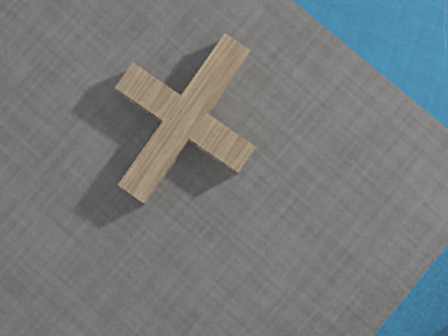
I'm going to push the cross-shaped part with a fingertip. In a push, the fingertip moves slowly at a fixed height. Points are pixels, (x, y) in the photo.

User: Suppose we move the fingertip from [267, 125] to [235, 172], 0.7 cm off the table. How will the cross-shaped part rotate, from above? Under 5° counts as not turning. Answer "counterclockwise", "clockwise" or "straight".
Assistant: clockwise
